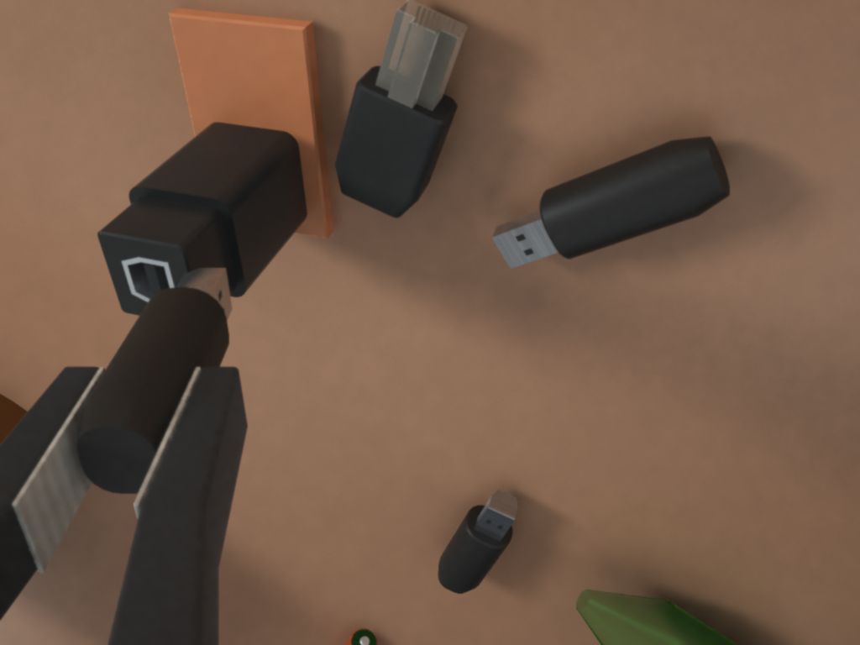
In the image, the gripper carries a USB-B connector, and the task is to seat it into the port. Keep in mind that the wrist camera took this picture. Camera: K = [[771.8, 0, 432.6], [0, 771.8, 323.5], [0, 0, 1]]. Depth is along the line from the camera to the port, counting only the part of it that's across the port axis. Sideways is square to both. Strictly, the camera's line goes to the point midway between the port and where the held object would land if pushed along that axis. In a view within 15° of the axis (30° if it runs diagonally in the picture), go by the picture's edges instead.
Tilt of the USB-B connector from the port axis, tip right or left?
left
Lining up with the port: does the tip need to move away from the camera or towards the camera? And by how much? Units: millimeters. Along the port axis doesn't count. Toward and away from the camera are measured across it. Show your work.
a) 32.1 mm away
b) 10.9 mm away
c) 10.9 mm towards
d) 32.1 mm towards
Tip at (208, 288), port at (150, 282)
Gap along the axis ≈ 1.6 mm
Pushed straight in, it lands at (212, 282)
Its miss has a component of 40.4 px towards the camera
Scale that way ≈ 3.71 px/mm
Offset = 40.4 / 3.71 = 10.9 mm
Answer: b
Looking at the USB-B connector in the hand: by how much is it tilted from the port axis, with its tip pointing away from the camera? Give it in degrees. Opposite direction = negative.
+17
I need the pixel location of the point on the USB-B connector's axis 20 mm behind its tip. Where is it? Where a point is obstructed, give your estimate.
(174, 352)
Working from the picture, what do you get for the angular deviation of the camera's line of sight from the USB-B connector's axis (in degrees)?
33
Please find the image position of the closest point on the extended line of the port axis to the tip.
(145, 287)
